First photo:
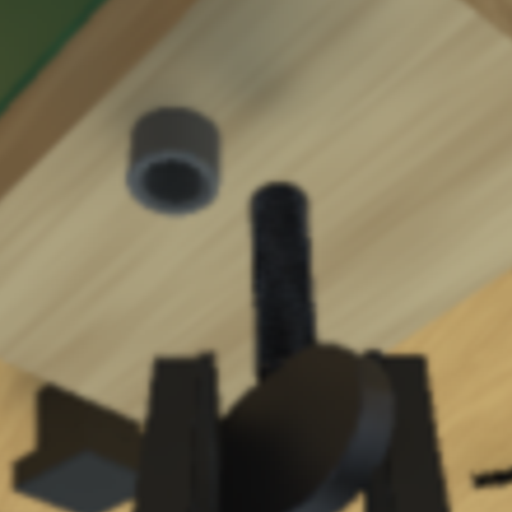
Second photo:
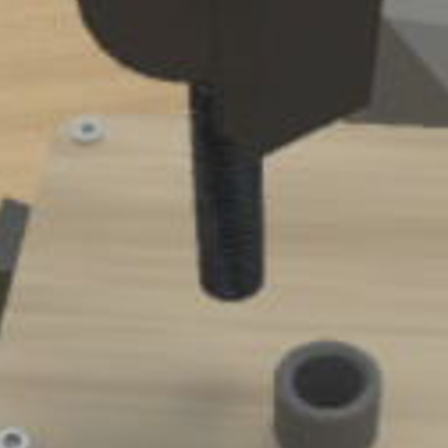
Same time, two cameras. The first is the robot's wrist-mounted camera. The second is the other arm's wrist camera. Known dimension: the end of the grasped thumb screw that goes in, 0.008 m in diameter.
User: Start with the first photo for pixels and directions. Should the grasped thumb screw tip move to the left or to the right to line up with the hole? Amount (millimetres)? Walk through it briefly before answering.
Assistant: Leading end at [278, 200], hole at [173, 185]
Gap along the axis ≈ 6.2 mm
Pushed straight in, it lands at [278, 167]
Its miss has a component of 105.0 px to the right
Scale that way ≈ 7.36 px/mm
Offset = 105.0 / 7.36 = 14.3 mm
Answer: 14.3 mm left
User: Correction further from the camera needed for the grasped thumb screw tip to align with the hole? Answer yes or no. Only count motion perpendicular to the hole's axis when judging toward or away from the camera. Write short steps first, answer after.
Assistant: The first photo: leading end at [278, 200], hole at [173, 185]
The second photo: leading end at [232, 281], hole at [328, 377]
Let g be the gap along the axis, d the offset away from the first photo's camera, and s the offset to the right in the first photo
s ≈ 14.3 mm
In the first photo it looks 0.7 mm out along the axis: 0.71 g + 0.7 d - 0.04 s = 0.7
In the second photo it looks -12.0 mm across the axis (right is positive): 0.81 d - 0.59 s = -12.0
Solving: g = 6.1 mm, d = -4.4 mm
Answer: Yes
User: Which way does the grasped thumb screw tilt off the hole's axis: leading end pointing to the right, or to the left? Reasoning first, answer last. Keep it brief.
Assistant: Leading end at [278, 200]
30 mm back along its center line: [287, 384]
If it were straight, that would be at [279, 384]
The difference has a component of 8.7 px to the right
At about 8.48 px/mm, that's 8.7 / 8.48 = 1.0 mm
Its rear end leans asin(1.0 / 30) = 2° that way, so its leading end points to the left
Answer: Left
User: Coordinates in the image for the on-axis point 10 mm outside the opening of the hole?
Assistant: [169, 239]
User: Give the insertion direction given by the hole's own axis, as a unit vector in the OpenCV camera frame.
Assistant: [-0.02, -0.78, 0.62]
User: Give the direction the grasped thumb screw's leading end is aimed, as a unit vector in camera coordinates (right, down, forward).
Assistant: [-0.06, -0.79, 0.61]
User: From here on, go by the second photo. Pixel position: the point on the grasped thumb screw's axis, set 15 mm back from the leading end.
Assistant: [228, 180]
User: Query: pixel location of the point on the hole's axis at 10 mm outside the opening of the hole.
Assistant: [331, 317]
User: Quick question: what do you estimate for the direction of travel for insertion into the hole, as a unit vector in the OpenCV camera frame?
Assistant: [0.03, 0.58, 0.81]
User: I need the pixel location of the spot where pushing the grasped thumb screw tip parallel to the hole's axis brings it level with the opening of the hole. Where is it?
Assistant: [232, 318]
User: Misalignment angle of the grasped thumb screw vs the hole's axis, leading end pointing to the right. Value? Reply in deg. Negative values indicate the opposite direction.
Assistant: +1
